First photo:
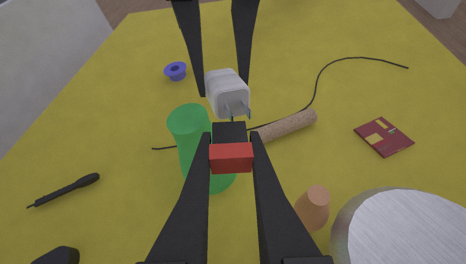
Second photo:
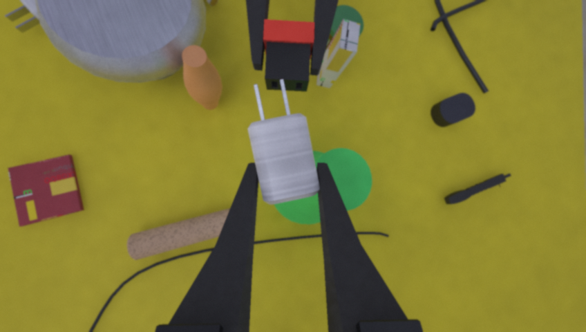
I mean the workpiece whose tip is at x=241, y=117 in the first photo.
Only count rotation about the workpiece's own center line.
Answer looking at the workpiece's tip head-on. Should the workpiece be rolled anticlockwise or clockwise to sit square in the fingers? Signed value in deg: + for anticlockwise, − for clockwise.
-1
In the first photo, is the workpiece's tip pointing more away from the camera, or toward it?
Toward
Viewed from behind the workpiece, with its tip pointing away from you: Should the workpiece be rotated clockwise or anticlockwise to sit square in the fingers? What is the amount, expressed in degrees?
1° anticlockwise
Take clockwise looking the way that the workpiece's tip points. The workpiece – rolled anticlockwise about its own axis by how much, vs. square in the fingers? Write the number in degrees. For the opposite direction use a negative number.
-1
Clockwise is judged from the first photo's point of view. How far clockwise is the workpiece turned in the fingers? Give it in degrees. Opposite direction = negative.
-1
